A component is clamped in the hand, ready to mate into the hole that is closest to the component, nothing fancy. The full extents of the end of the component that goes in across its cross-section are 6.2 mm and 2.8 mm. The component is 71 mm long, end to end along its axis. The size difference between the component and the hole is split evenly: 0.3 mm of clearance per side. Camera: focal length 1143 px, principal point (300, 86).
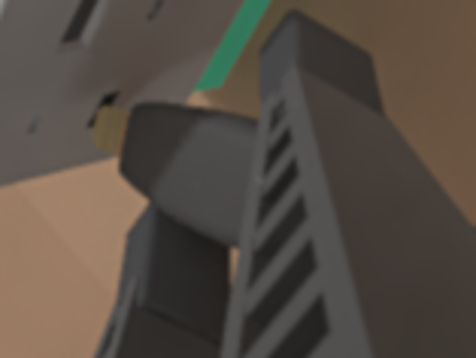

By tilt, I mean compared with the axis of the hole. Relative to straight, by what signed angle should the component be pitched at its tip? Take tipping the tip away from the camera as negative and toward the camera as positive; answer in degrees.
+30°

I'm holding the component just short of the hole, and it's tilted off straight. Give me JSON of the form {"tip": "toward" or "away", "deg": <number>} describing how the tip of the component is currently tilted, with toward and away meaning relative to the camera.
{"tip": "away", "deg": 30}

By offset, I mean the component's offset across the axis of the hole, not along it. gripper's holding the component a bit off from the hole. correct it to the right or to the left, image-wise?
to the right

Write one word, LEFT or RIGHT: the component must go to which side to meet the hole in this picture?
RIGHT

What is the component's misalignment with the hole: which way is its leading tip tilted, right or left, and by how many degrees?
Left, 15 degrees

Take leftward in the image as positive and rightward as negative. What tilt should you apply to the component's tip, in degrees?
-15°
